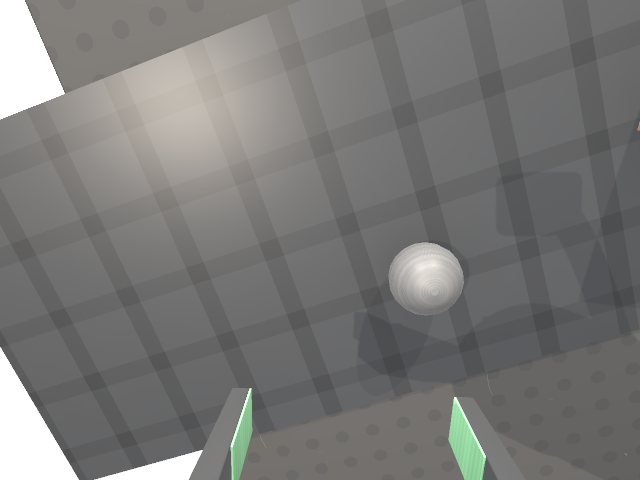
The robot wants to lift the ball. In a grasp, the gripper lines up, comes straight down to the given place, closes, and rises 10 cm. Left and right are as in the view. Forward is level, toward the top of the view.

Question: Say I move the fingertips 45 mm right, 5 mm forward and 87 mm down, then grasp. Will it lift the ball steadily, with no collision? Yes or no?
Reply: Yes

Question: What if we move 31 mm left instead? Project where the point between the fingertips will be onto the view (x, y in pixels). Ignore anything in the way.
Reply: [259, 412]

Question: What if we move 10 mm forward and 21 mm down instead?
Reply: [348, 355]

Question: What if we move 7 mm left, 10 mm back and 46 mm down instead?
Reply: [329, 363]
